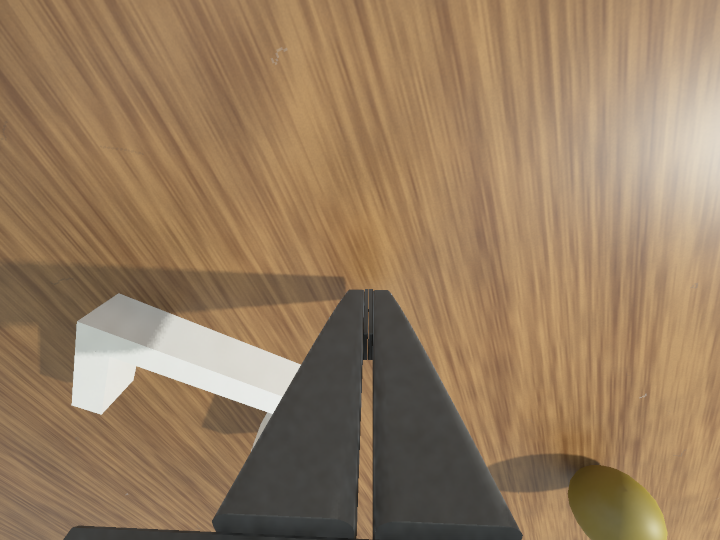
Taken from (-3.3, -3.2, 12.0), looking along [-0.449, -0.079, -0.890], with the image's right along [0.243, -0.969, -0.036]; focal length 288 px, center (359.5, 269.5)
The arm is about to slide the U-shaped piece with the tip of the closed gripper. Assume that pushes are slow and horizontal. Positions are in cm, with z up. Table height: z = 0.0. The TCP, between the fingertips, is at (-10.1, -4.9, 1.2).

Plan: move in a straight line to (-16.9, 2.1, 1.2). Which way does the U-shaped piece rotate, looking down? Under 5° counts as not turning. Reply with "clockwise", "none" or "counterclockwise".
none

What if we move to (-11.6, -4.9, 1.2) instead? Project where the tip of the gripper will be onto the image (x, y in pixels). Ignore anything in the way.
(360, 326)
